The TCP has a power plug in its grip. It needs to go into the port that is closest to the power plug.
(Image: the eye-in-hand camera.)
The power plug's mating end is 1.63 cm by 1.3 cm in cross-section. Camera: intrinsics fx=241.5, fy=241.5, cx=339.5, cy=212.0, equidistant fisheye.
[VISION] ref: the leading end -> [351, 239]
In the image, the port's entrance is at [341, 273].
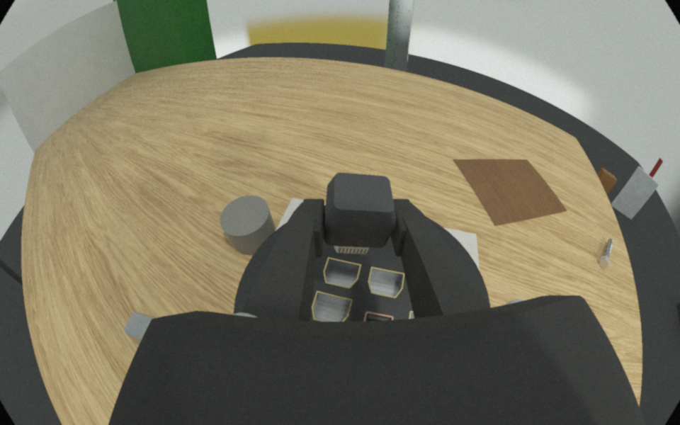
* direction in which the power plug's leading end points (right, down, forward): [-0.10, 0.60, 0.80]
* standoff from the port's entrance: 31 mm
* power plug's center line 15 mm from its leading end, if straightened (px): [352, 215]
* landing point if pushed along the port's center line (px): [348, 272]
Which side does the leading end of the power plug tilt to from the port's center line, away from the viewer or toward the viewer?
away
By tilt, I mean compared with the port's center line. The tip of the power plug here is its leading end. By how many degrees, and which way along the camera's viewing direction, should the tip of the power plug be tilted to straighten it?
3° toward the camera
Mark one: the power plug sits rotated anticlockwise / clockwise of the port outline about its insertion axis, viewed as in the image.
anticlockwise
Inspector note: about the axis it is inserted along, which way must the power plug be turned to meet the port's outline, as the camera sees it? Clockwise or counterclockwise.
clockwise
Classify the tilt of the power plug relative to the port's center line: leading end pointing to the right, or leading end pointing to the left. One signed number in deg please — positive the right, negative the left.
-6
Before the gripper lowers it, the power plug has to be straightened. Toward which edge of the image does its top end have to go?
Left
